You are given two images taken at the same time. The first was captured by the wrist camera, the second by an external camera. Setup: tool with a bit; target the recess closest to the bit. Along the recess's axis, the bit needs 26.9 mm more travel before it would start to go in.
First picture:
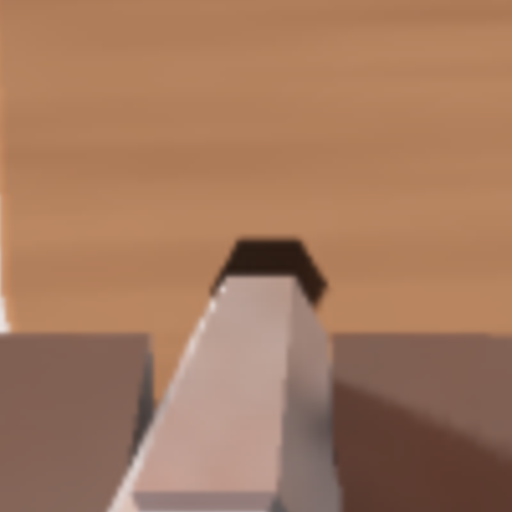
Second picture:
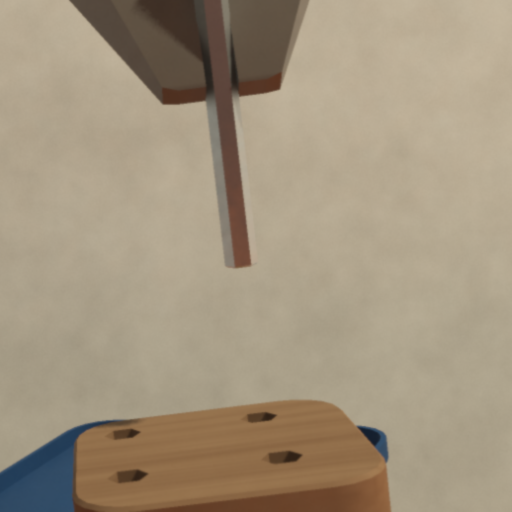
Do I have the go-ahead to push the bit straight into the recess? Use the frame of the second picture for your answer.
Yes. It's lined up and straight, so slide it straight in.

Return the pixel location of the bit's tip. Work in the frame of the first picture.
(260, 332)

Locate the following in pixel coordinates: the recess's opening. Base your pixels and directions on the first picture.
(270, 291)

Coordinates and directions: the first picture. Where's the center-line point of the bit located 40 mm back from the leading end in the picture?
(232, 472)

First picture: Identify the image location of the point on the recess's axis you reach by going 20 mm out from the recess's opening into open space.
(263, 324)

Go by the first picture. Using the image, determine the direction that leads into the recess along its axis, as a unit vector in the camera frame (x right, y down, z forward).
[0.00, -0.19, 0.98]

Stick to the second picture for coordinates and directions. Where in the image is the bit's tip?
(241, 265)

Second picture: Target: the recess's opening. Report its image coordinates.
(258, 417)

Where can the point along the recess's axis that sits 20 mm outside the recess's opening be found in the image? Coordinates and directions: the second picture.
(245, 304)

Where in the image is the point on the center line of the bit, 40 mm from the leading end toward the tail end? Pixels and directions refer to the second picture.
(214, 32)

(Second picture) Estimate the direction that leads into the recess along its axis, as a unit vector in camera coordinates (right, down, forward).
[0.13, 0.99, 0.10]

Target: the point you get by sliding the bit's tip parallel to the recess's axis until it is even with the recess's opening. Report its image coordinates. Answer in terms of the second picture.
(259, 417)

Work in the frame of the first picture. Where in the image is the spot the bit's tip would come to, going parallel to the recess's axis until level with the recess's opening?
(269, 285)
